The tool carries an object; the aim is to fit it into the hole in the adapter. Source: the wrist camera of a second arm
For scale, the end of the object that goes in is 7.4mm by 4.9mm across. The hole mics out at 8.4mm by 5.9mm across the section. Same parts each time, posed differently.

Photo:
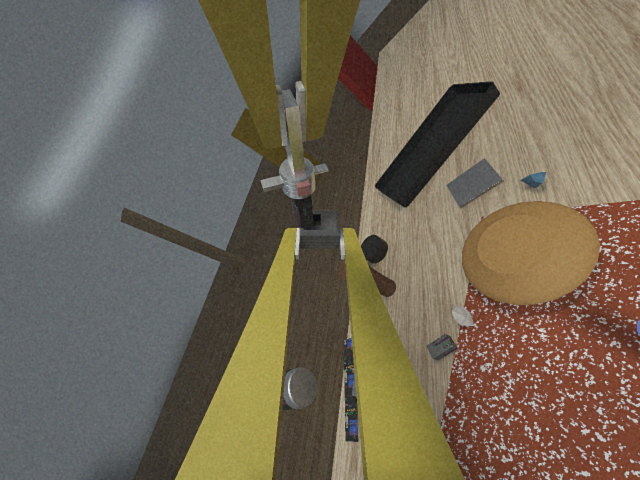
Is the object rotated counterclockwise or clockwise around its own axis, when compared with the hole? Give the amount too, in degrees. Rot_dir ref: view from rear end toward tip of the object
counterclockwise, 19 degrees
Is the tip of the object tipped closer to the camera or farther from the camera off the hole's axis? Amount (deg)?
farther, 2 degrees
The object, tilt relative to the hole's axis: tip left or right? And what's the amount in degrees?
right, 2 degrees
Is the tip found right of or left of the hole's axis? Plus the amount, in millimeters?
left, 6.9 mm
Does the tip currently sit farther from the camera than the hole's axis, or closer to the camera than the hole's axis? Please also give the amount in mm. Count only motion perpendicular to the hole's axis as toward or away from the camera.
closer, 4.6 mm
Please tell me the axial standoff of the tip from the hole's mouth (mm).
3.0 mm

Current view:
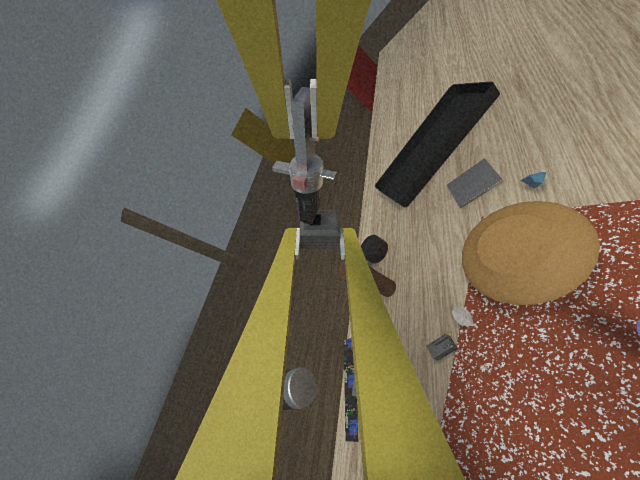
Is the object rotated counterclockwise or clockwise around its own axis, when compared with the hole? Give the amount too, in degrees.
clockwise, 17 degrees
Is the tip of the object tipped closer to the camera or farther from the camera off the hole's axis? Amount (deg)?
0 degrees
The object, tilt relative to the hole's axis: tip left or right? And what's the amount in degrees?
0 degrees
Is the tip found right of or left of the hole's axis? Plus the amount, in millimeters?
left, 3.6 mm
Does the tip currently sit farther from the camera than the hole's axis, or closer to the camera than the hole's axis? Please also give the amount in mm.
closer, 0.6 mm
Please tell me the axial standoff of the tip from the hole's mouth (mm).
1.0 mm

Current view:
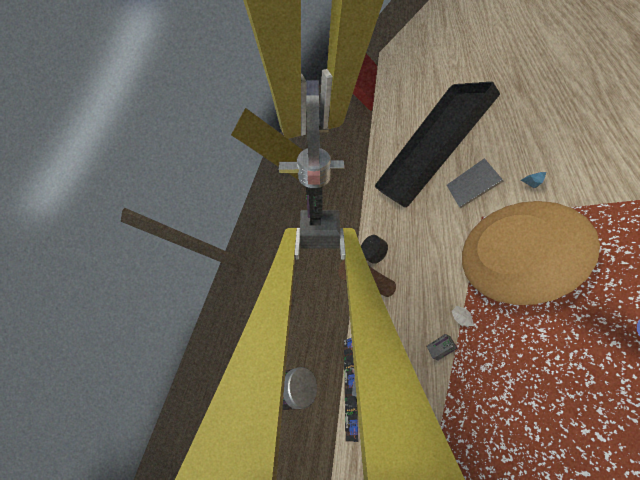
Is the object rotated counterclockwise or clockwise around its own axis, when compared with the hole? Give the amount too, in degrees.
0 degrees
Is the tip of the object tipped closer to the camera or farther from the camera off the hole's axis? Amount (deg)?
0 degrees
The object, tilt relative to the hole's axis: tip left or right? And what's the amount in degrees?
0 degrees
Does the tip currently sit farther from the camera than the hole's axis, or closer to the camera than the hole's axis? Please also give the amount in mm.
farther, 1.4 mm
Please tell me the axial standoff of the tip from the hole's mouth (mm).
2.4 mm

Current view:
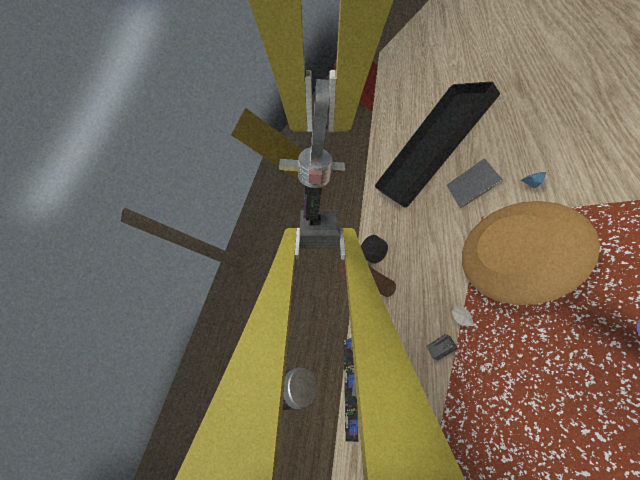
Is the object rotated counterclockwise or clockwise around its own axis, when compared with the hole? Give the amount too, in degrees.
0 degrees
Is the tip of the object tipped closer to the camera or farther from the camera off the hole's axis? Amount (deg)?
closer, 1 degree
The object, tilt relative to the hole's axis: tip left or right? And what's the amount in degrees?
left, 6 degrees
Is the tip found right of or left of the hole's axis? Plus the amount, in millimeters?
left, 3.0 mm
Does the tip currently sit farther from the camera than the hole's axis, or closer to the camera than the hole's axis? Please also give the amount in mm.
farther, 0.2 mm
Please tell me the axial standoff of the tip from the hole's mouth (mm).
3.1 mm

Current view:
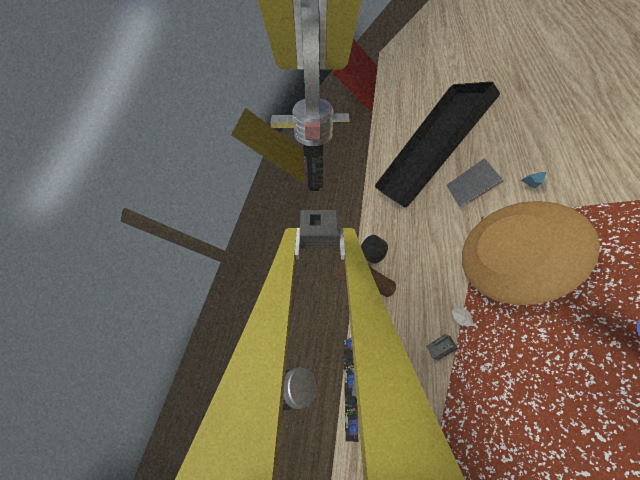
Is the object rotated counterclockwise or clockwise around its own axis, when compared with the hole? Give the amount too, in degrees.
0 degrees
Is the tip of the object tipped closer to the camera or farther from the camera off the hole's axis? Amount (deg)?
0 degrees
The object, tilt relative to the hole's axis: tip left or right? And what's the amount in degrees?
0 degrees
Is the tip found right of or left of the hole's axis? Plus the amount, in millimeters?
0.0 mm
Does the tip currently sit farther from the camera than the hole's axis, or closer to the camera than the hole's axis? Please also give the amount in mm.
0.0 mm
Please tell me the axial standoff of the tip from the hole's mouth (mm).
26.1 mm
